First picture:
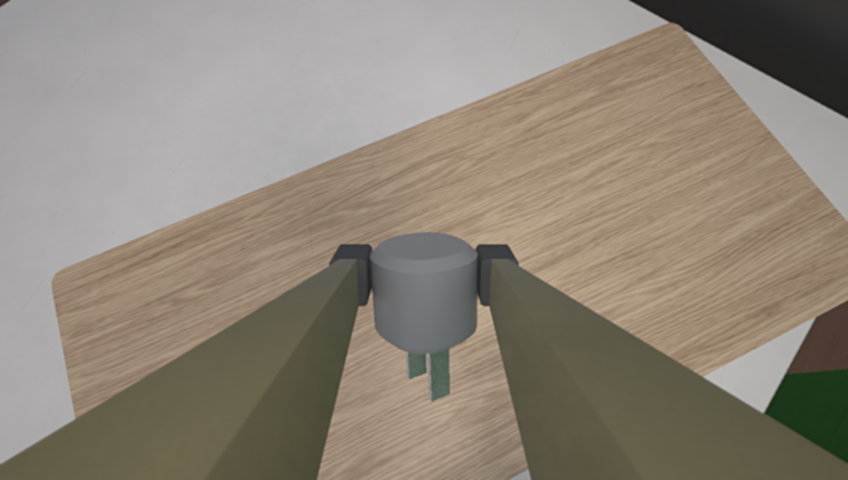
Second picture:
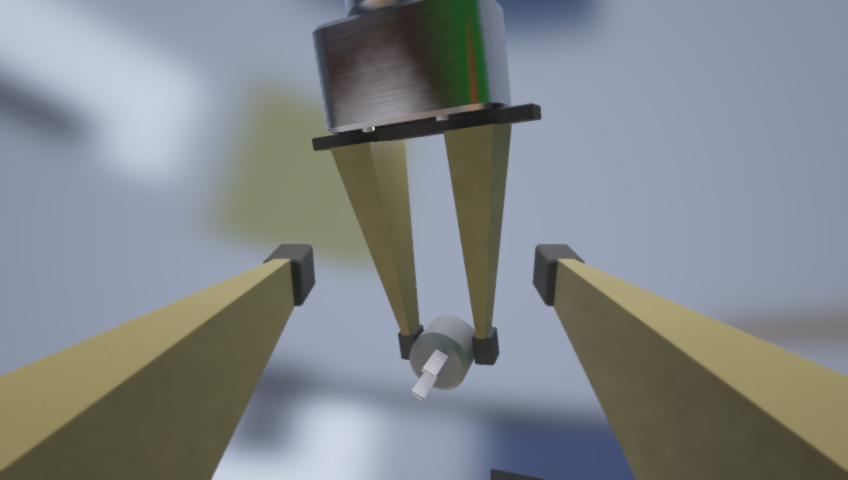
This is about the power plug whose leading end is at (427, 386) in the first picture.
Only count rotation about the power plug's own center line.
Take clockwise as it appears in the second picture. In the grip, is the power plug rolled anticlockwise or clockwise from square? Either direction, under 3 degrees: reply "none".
Clockwise
